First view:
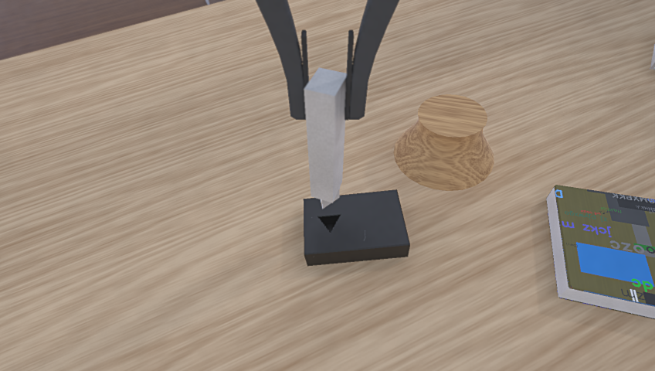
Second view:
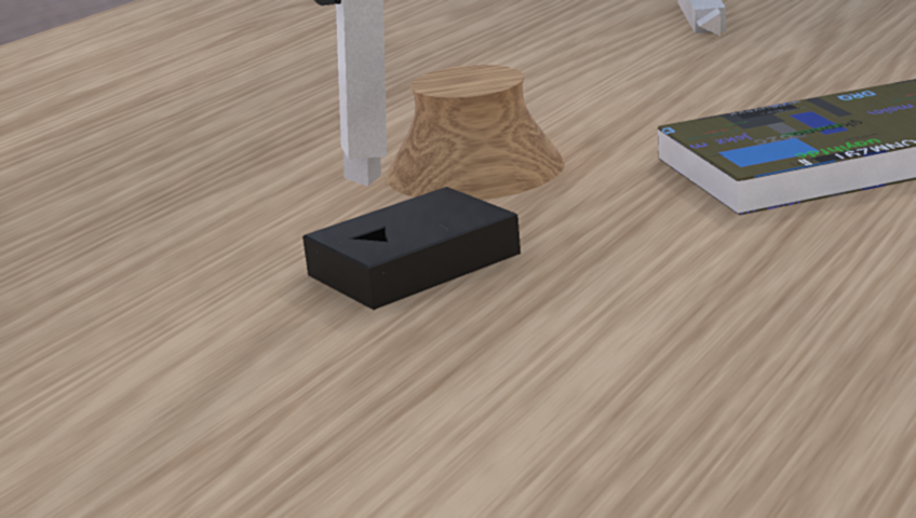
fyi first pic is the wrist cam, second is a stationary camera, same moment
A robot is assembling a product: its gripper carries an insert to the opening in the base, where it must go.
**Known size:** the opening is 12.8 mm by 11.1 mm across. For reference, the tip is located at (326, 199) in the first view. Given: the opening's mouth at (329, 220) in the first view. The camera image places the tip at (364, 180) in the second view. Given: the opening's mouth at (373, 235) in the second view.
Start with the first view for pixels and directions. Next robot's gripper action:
Swing the insert's tail end 5° left, pivoting on its tip. Twist it 23° counterclockwise, as seen from its tail end. Move the insert 1.8 mm to the near side. Then guide it straight in.
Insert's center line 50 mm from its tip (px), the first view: (326, 127)
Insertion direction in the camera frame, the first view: [0.09, 0.63, 0.77]
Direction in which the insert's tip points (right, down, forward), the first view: [0.00, 0.63, 0.78]
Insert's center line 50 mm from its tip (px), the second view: (359, 17)
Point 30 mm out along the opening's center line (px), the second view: (362, 143)
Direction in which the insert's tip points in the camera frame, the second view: [0.01, 0.94, 0.35]
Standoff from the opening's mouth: 17.7 mm
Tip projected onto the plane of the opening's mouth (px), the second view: (371, 233)
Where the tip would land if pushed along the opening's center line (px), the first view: (329, 218)
